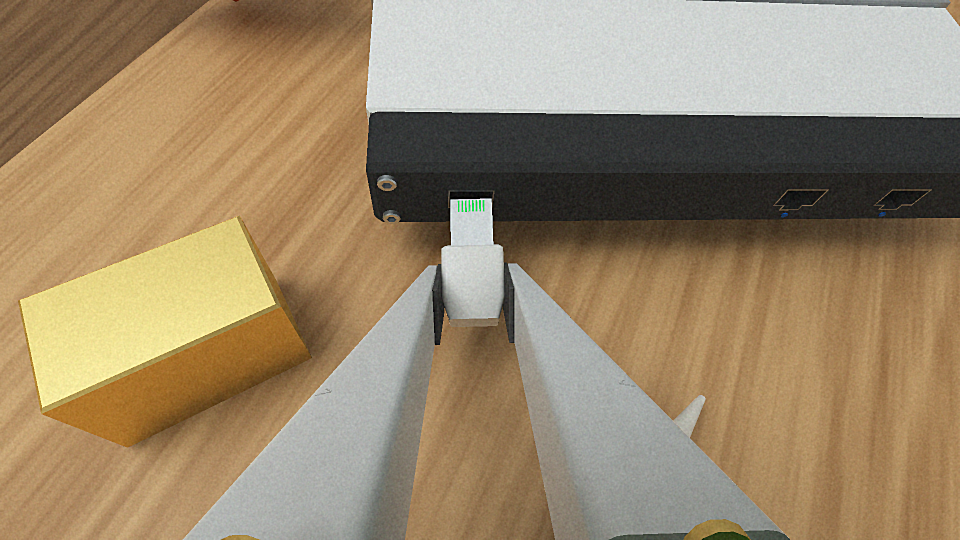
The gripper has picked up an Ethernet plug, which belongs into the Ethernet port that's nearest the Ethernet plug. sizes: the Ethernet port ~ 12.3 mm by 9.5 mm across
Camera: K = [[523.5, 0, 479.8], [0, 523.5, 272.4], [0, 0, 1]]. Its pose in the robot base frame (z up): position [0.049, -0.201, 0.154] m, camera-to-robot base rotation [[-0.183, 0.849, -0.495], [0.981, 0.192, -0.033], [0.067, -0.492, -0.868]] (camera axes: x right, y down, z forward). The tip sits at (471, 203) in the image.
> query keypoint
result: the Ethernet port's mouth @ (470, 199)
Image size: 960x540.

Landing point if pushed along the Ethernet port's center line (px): (470, 199)
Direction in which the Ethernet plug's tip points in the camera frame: [-0.03, -0.96, 0.29]
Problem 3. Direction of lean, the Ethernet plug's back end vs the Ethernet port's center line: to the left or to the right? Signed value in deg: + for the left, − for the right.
2
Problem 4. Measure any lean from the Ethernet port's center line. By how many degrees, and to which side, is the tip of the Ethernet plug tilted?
2° to the right
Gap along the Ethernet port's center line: 1 mm
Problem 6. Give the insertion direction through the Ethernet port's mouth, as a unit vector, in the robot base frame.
[-0.97, -0.24, 0.00]
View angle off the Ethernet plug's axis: 65 deg
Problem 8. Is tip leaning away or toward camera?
toward
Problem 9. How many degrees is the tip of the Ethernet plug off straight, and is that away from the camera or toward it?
12°, toward the camera
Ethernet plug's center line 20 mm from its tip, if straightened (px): (474, 263)
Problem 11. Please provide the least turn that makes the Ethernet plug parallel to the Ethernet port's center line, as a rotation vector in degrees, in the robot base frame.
[3, -12, 1]
